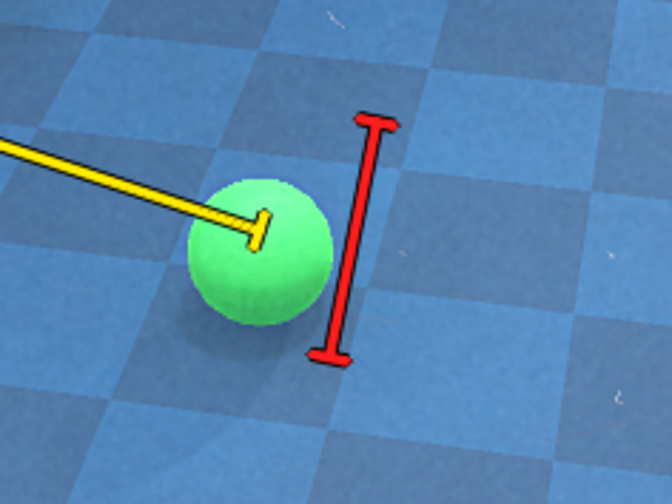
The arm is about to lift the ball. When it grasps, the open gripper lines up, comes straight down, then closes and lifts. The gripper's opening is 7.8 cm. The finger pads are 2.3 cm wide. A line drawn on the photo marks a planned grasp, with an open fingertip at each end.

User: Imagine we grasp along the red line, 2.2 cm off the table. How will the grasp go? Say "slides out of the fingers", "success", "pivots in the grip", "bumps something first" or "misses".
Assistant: slides out of the fingers
